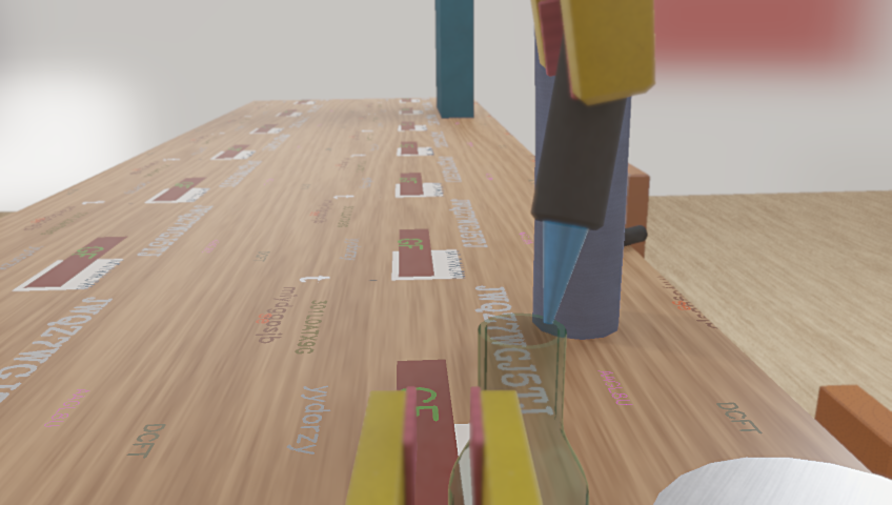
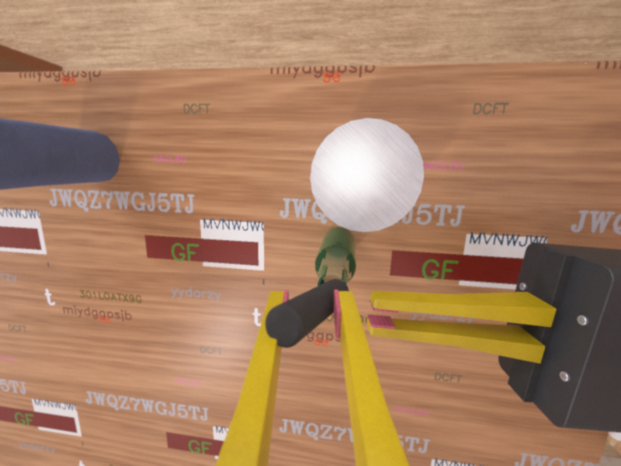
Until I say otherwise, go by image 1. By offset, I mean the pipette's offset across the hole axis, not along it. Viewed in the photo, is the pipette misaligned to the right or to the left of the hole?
Right
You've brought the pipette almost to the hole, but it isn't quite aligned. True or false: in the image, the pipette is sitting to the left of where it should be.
False
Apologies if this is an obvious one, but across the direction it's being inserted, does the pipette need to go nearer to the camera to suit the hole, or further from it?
further
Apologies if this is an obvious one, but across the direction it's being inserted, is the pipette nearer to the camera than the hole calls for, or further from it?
nearer
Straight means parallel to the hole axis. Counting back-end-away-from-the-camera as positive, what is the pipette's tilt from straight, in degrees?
17 degrees
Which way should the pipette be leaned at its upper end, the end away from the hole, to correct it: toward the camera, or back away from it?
Toward the camera
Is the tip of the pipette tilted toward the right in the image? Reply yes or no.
no
